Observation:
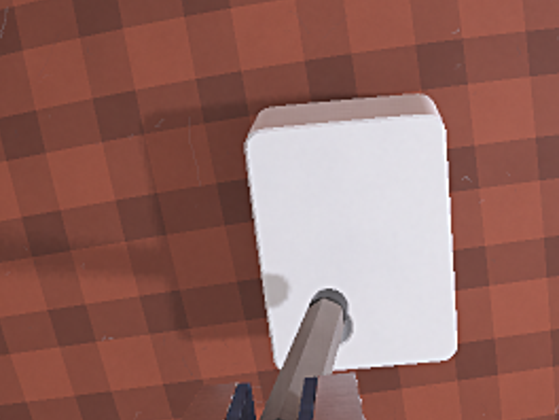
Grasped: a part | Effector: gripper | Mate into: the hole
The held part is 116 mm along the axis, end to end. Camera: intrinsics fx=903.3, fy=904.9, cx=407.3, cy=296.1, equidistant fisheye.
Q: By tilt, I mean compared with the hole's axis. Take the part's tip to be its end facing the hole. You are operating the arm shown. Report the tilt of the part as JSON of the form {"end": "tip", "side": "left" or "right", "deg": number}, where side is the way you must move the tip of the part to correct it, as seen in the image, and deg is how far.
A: {"end": "tip", "side": "left", "deg": 4.1}
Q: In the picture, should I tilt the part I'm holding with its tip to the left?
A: Yes
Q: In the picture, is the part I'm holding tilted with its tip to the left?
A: No
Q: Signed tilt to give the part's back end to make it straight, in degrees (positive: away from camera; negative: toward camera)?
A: +9.9°
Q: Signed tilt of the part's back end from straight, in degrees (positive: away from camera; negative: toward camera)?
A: -9.9°
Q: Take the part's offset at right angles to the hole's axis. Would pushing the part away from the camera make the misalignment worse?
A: No
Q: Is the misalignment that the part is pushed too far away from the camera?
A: No
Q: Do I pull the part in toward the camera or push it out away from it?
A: Push it out away from the camera, 12.1 mm.
